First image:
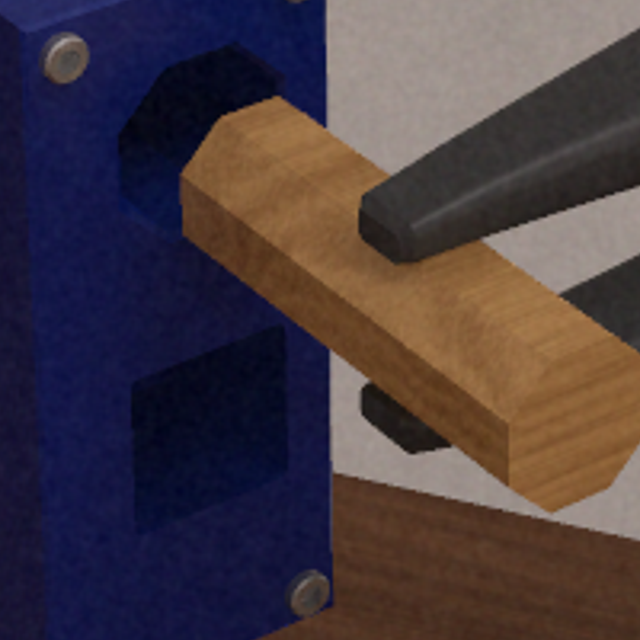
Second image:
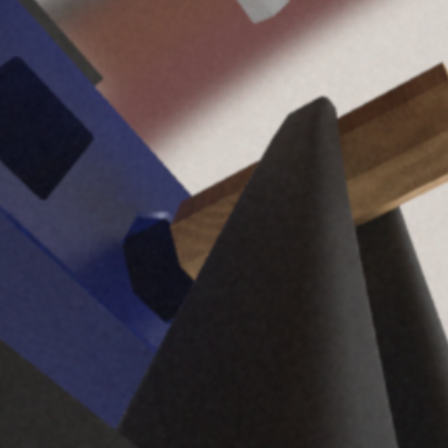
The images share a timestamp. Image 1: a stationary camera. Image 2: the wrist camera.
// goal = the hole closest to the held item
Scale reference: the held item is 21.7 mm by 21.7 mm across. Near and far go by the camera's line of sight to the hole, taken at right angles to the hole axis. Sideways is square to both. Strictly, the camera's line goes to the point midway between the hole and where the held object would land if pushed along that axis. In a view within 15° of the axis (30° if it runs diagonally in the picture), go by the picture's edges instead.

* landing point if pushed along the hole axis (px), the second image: (167, 264)
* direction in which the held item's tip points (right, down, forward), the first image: [-0.57, -0.34, 0.75]
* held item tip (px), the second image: (204, 245)
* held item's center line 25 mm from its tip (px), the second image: (293, 200)
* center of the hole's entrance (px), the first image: (203, 143)
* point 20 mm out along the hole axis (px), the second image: (235, 229)
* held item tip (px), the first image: (251, 178)
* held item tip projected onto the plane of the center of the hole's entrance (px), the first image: (203, 143)

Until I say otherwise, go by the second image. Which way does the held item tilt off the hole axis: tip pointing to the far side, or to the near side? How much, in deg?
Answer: 0°

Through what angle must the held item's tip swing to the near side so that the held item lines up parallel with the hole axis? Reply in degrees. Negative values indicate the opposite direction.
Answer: 0
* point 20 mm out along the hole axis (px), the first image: (289, 207)
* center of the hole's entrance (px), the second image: (167, 264)
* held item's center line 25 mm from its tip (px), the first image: (362, 262)
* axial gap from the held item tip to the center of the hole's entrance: 11.2 mm
